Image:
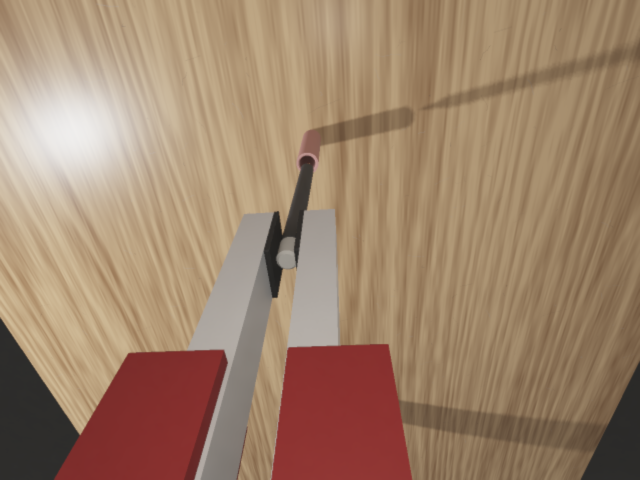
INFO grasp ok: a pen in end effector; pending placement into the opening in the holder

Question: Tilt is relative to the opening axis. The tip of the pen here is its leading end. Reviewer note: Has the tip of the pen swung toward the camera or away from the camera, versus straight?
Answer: The tip has swung 2.0° away from the camera.

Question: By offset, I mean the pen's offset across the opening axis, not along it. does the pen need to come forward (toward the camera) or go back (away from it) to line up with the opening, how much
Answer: back, 3.5 mm

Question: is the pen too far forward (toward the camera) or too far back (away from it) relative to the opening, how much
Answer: too far forward, 3.5 mm

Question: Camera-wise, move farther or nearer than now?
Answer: Farther
